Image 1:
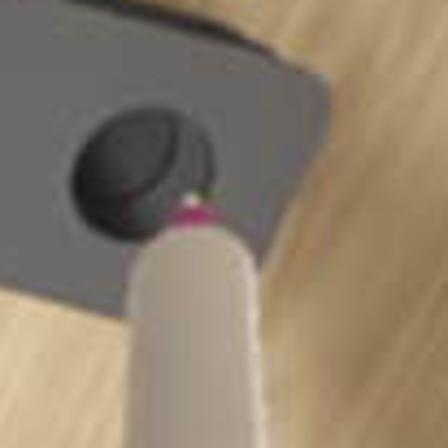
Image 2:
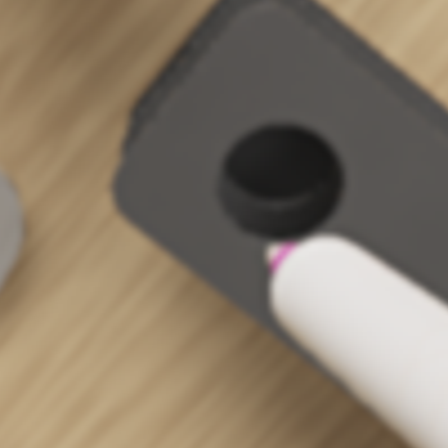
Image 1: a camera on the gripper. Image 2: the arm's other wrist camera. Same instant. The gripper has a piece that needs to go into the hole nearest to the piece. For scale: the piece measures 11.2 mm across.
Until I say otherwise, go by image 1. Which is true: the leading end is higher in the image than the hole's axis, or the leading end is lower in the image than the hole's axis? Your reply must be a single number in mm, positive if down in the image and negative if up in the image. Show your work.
Leading end at [191, 200], hole at [141, 176]
Gap along the axis ≈ 22.2 mm
Pushed straight in, it lands at [147, 156]
Its miss has a component of 20.5 px up in the image
Scale that way ≈ 8.52 px/mm
Offset = 20.5 / 8.52 = 2.4 mm
Answer: -2.4
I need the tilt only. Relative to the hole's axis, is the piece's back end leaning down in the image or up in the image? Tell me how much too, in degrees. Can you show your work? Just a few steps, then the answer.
Leading end at [191, 200]
30 mm back along its center line: [191, 328]
If it were straight, that would be at [268, 277]
The difference has a component of 57.8 px down in the image
At about 10.66 px/mm, that's 57.8 / 10.66 = 5.4 mm
Its back end leans asin(5.4 / 30) = 10° that way, so its leading end points up in the image
Answer: down, 10°
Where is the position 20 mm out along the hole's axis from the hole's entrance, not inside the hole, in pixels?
[179, 217]
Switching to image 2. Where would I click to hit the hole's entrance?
[281, 185]
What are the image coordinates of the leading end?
[275, 252]
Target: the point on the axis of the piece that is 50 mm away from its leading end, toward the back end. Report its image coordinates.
[425, 371]
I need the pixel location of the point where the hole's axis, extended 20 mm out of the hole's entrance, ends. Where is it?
[286, 230]
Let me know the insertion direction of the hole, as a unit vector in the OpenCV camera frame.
[0.03, -0.36, 0.93]
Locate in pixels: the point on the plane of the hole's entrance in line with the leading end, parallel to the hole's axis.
[271, 201]
